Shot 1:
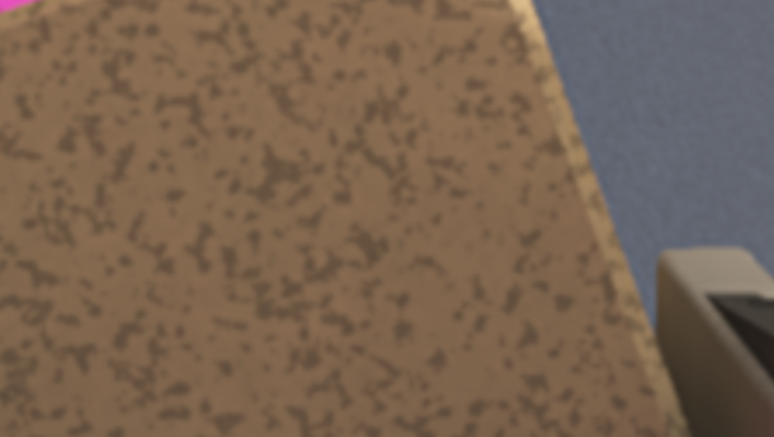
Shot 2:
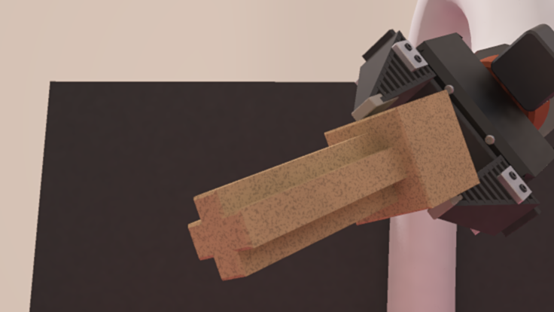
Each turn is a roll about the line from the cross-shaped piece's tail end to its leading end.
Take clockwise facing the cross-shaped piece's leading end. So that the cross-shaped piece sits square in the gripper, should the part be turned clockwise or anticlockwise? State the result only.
anticlockwise

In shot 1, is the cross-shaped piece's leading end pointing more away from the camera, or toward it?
away

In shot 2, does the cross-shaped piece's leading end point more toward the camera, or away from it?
toward

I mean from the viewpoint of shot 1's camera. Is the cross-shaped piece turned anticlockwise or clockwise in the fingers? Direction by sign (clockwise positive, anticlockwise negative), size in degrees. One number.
-19
